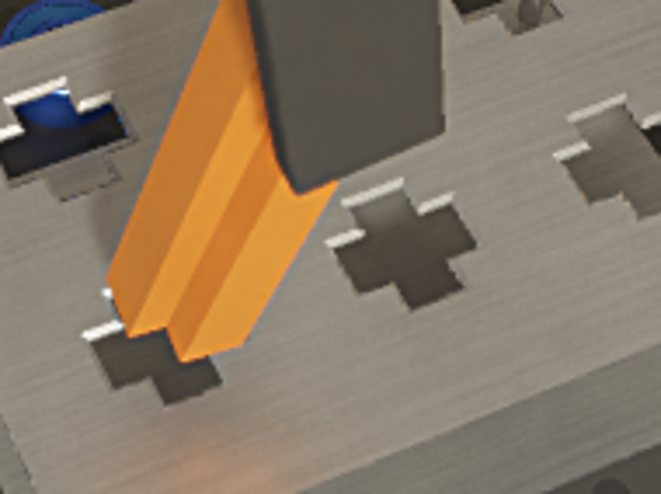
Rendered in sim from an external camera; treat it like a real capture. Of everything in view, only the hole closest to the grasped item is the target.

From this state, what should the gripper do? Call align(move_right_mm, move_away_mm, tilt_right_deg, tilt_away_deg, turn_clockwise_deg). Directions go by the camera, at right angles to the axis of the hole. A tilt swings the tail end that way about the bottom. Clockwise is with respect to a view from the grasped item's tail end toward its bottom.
align(-3.2, 3.4, -12, 8, -2)
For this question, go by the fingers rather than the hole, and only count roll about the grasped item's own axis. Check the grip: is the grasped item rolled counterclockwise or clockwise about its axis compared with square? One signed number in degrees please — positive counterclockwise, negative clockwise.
0
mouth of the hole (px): (165, 336)
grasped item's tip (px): (184, 289)
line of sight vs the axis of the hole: 31°
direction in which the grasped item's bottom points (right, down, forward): [-0.21, 0.41, 0.89]
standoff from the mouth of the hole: 19.6 mm
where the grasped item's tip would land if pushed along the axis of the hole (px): (185, 354)
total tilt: 14°
